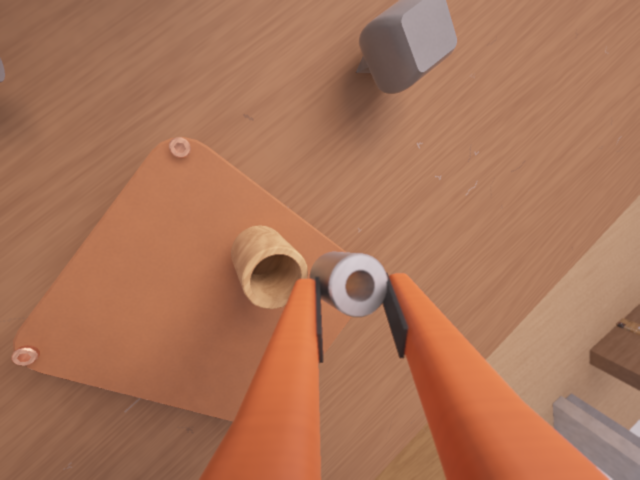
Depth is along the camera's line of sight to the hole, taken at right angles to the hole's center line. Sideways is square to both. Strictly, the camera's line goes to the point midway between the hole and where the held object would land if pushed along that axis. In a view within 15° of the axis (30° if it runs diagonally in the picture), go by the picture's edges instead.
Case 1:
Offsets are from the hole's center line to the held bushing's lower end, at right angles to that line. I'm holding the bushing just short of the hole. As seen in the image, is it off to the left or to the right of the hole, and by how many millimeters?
To the right, 12.8 mm
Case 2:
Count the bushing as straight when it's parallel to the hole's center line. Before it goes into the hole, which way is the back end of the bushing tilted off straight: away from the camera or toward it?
The back end is tilted 18° toward the camera.
